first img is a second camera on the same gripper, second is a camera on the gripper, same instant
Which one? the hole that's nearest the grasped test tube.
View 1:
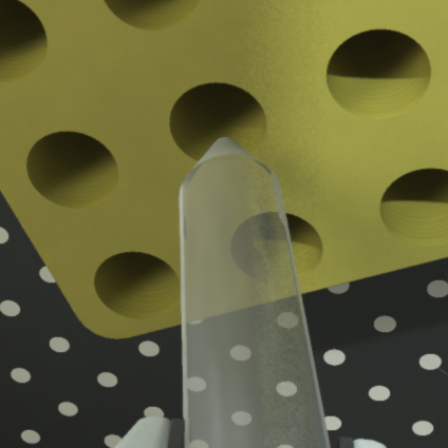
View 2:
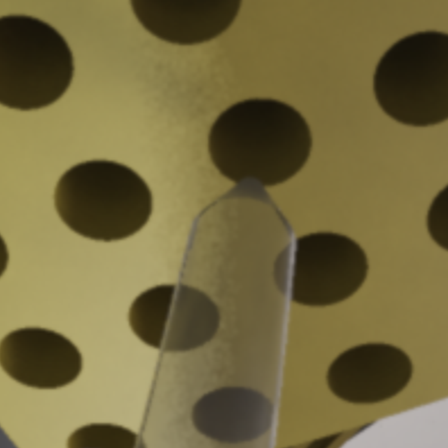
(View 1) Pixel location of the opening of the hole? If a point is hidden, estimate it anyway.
[217, 125]

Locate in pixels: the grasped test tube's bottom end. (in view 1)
[225, 146]

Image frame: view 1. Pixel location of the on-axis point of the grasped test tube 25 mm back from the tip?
[232, 215]

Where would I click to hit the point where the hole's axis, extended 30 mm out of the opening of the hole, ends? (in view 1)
[209, 200]

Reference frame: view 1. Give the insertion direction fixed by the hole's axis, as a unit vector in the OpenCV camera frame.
[0.10, -0.45, 0.89]

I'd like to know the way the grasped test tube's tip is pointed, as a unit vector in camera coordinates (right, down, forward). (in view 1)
[-0.01, -0.45, 0.89]

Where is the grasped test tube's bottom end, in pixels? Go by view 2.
[250, 187]

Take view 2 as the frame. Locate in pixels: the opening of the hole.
[259, 143]

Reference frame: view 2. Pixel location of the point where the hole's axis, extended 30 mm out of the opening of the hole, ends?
[264, 223]

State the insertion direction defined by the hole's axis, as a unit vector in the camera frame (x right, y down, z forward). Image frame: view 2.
[0.10, -0.45, 0.89]

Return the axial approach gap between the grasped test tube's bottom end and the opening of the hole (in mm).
13.4 mm

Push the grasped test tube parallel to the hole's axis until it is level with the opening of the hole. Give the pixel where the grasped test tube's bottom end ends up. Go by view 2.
[249, 154]

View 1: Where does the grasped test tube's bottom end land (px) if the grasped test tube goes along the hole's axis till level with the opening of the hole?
[228, 115]

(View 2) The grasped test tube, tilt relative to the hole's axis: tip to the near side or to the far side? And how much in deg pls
0°

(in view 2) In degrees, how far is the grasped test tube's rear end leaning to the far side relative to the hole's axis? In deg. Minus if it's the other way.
0

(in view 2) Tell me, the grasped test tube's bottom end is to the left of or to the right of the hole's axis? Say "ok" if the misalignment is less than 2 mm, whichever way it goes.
Left

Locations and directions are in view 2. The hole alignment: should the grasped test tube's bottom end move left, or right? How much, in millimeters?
Right, 2.5 mm

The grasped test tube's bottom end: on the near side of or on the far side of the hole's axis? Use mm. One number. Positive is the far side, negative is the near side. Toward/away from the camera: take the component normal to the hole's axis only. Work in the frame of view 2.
2.6

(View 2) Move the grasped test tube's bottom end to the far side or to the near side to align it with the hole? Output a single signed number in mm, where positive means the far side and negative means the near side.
-2.6
